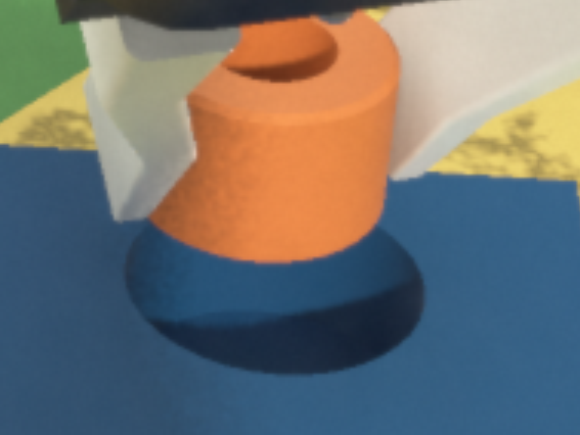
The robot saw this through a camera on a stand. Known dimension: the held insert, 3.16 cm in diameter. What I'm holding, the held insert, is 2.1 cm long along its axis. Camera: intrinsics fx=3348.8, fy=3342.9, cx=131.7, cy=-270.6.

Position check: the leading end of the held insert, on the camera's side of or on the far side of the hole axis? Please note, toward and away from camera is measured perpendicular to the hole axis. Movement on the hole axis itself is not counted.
Far side
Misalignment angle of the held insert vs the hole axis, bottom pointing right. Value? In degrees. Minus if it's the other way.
0
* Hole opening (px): (274, 280)
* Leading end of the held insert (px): (256, 185)
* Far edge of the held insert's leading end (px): (264, 115)
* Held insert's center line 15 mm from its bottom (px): (267, 83)
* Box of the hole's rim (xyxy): [125, 192, 425, 375]
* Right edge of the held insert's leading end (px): (383, 200)
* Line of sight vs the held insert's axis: 55°
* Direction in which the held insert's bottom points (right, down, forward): [-0.07, 0.89, 0.45]
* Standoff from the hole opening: 7.4 mm
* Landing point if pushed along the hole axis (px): (251, 234)
